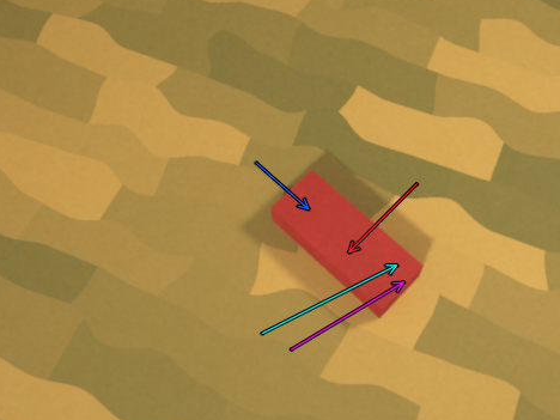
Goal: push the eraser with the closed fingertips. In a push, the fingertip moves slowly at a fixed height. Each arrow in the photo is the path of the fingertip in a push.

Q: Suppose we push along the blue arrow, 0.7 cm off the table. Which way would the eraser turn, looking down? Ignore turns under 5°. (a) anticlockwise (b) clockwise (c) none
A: c
